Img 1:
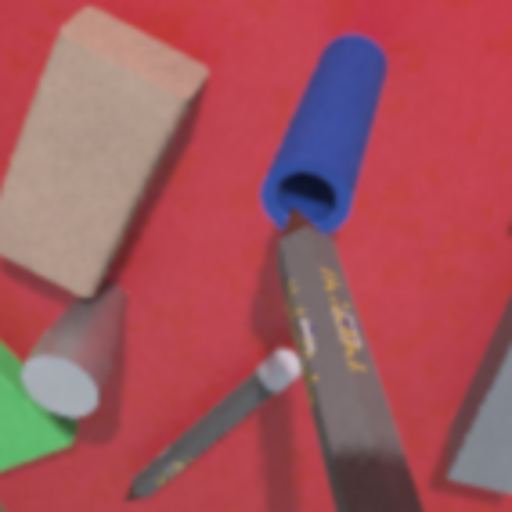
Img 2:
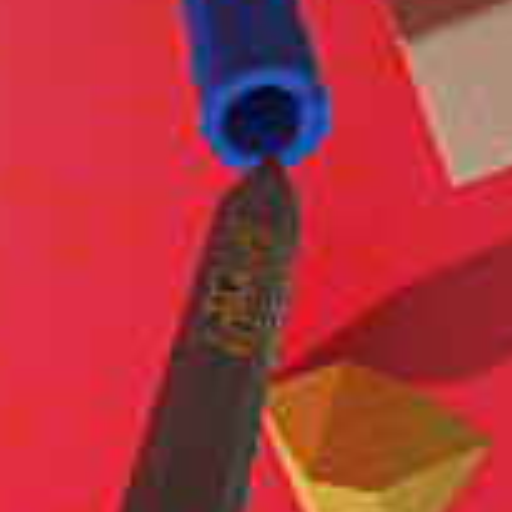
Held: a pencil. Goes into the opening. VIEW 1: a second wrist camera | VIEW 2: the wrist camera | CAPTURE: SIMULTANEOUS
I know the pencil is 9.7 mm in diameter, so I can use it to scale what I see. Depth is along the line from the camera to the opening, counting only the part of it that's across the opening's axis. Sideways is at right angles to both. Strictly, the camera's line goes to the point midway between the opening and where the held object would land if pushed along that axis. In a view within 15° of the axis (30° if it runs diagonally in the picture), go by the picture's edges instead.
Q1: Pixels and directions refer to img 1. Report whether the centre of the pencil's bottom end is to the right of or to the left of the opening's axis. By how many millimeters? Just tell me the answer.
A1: Left, 1.5 mm
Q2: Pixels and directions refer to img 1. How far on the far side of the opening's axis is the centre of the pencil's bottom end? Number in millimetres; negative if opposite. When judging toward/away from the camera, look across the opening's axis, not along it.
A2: -0.3
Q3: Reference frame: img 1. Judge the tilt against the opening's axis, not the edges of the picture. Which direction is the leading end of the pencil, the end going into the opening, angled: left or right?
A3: left
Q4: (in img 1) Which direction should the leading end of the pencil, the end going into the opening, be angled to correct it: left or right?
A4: right
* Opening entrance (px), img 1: (305, 199)
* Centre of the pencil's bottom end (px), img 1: (293, 209)
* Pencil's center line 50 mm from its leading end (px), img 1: (352, 419)
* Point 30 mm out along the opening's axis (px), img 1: (269, 307)
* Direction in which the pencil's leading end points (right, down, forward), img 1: [-0.25, -0.66, 0.71]
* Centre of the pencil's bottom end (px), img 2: (274, 154)
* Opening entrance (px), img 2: (265, 122)
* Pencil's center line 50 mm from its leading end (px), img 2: (207, 413)
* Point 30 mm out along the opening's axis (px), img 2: (305, 293)
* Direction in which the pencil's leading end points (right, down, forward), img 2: [0.21, -0.56, 0.80]
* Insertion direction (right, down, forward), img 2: [-0.07, -0.71, 0.70]
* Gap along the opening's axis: 4.5 mm
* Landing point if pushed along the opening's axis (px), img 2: (269, 131)
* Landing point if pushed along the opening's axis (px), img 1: (298, 195)
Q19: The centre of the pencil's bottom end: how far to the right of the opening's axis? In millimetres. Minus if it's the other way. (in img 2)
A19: 0.3
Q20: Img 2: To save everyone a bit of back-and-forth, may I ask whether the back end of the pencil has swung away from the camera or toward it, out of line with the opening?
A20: Toward
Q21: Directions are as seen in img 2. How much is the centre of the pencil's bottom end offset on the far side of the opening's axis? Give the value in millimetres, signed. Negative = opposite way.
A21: 1.5
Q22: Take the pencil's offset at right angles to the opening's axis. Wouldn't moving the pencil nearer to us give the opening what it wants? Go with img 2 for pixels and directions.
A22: Yes
